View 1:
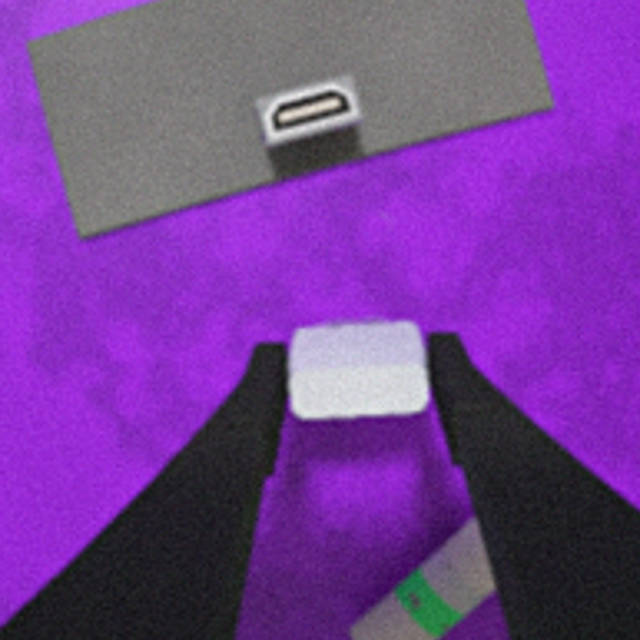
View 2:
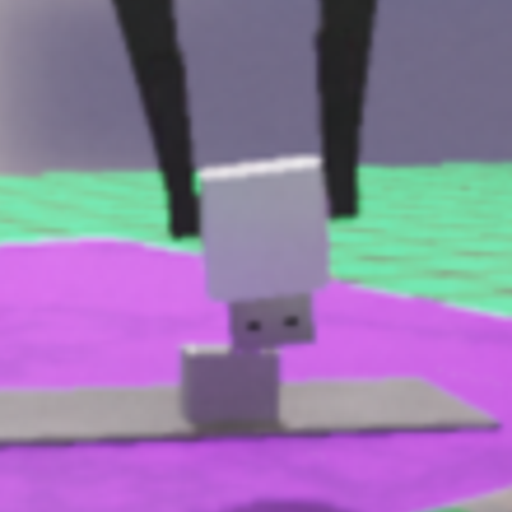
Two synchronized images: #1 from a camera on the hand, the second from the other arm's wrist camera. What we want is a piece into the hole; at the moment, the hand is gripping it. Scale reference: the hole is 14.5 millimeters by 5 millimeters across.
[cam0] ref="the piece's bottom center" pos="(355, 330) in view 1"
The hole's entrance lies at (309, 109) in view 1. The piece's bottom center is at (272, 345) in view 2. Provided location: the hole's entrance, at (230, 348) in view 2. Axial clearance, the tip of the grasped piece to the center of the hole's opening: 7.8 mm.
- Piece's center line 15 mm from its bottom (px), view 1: (357, 358)
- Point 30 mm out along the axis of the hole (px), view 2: (236, 186)
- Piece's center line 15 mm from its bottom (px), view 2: (265, 255)
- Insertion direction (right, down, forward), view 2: [-0.01, 0.94, 0.35]
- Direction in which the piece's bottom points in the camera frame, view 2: [0.13, 0.89, 0.43]
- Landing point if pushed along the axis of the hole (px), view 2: (270, 392)
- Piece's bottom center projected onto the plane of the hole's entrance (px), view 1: (349, 321)

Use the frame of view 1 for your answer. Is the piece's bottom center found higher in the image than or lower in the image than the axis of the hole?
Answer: Lower

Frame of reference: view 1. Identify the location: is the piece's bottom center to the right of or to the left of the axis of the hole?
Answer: Right

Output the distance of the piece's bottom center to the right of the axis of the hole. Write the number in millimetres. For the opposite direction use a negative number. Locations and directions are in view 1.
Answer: 7.4

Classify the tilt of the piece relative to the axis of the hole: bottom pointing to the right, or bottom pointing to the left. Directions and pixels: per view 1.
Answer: Right

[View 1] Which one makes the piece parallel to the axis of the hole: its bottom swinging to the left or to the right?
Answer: Left

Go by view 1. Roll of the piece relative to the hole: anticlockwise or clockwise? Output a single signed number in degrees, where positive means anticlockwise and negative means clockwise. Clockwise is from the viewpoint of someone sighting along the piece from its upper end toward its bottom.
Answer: -11

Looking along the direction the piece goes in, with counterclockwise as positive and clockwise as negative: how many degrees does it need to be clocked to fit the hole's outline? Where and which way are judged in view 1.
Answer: 11°

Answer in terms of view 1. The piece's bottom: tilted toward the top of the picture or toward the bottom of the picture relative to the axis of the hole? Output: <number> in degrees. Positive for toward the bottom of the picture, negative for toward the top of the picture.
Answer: -6

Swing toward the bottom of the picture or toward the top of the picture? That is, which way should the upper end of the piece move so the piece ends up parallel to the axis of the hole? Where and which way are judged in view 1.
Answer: Up
